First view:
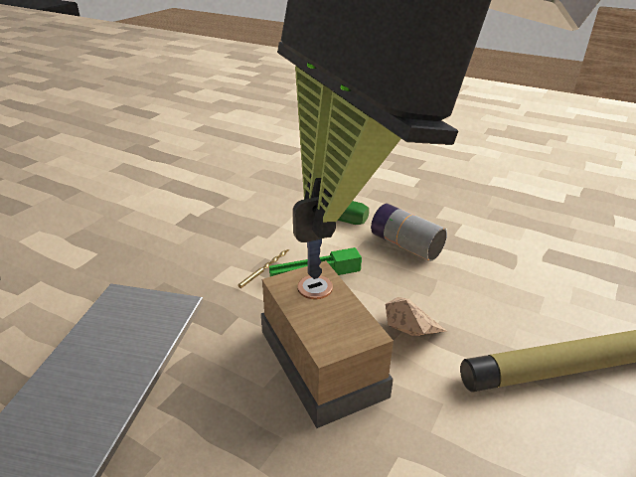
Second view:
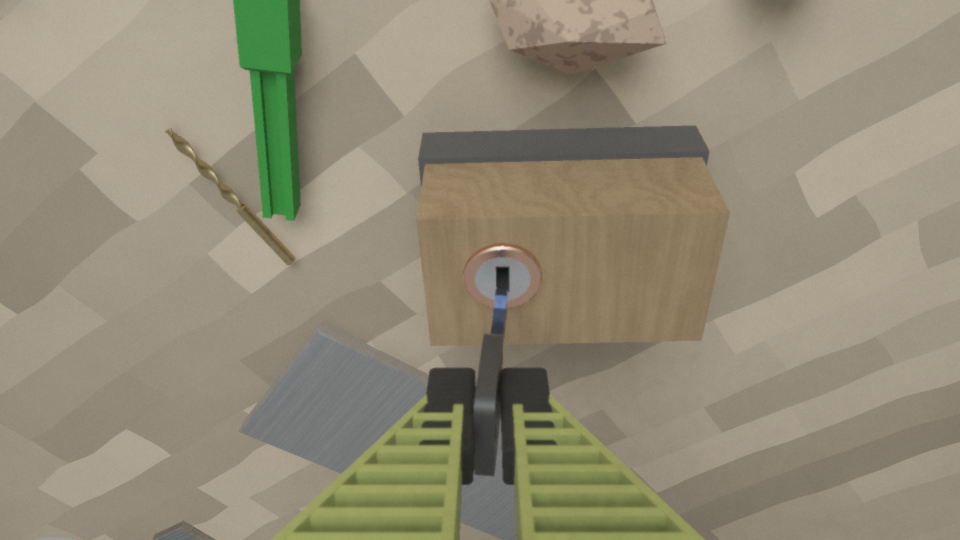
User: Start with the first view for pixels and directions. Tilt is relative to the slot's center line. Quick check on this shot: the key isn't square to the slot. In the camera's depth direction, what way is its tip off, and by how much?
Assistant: Toward the camera, 5°
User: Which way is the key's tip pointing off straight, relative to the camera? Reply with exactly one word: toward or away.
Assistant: toward
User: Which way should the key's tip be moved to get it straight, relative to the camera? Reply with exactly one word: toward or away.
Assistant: away
